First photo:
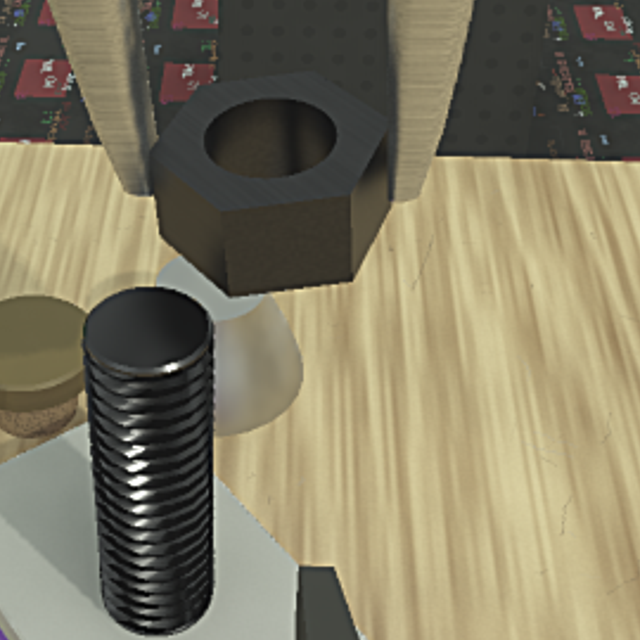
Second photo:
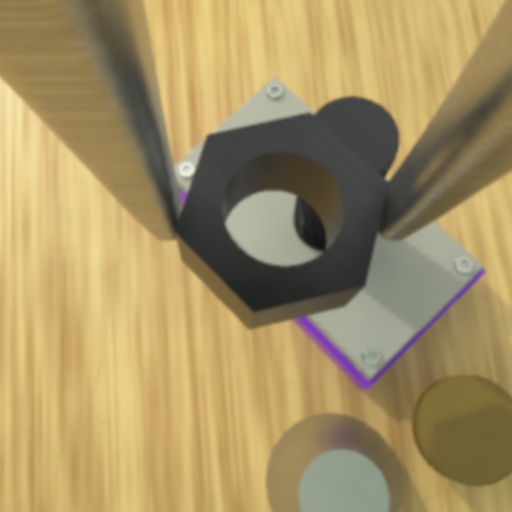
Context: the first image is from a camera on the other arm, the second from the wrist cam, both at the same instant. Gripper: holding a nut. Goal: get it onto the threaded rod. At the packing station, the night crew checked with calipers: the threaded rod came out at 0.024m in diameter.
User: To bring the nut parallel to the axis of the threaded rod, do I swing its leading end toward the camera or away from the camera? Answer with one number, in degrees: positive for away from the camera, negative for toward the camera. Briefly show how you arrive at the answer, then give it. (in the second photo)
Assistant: If it were straight, the nut would be seen about 15° from end-on
It's seen about 19° from end-on
Its back end leans 19 - 15 = 4° away from the camera, so its leading end points toward the camera
So: 4

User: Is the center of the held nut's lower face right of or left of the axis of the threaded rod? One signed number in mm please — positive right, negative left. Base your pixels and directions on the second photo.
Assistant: -12.9

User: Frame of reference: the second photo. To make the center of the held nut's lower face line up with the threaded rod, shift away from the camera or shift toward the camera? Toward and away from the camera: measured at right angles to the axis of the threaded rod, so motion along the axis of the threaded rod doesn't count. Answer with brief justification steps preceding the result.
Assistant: The second photo: leading end at (274, 238), threaded rod at (353, 137)
The first photo: leading end at (276, 222), threaded rod at (147, 325)
Let g be the gap along the axis, d the offset away from the second photo's camera, and s the offset to the right in the second photo
s ≈ -12.9 mm
In the second photo it looks -27.0 mm out along the axis: 0.44 g + 0.9 d + 0.09 s = -27.0
In the first photo it looks 18.3 mm out along the axis: 0.75 g - 0.6 d + 0.29 s = 18.3
Solving: g = 4.6 mm, d = -31.0 mm
So: away

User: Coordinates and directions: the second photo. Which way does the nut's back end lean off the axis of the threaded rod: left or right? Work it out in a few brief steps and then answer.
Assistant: Leading end at (274, 238)
20 mm back along its center line: (282, 207)
If it were straight, that would be at (275, 213)
The difference has a component of 5.7 px right
At about 5.01 px/mm, that's 5.7 / 5.01 = 1.1 mm
Its back end leans asin(1.1 / 20) = 3° that way, so its leading end points left
So: right
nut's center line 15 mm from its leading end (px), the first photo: (271, 160)
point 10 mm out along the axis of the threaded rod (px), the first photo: (145, 282)
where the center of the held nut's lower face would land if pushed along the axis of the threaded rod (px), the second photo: (274, 243)
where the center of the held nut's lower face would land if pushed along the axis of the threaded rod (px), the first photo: (275, 241)
